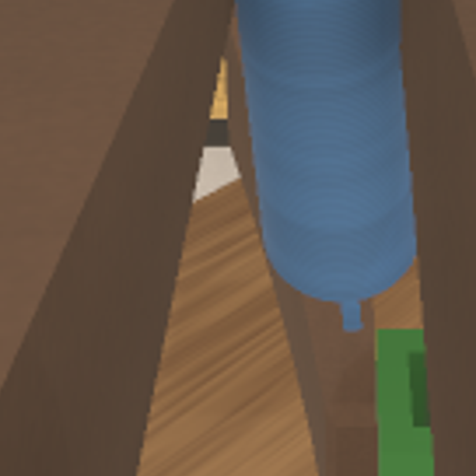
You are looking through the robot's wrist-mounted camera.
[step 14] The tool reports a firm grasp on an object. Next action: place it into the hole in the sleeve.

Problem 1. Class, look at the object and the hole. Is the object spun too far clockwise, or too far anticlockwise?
anticlockwise
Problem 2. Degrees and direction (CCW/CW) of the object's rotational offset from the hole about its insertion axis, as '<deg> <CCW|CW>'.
5 CCW
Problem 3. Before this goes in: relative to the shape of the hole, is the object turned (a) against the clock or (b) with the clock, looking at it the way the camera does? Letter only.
a
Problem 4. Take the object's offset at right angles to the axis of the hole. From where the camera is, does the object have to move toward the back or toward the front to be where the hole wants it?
front
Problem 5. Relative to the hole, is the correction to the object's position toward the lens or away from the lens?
Toward the lens
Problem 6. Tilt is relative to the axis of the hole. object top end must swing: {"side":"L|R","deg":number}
{"side":"R","deg":4}
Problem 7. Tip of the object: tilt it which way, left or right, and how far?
4° to the left
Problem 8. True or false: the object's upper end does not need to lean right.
false
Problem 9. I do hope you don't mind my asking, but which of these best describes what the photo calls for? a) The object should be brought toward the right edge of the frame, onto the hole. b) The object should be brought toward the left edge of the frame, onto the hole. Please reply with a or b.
a
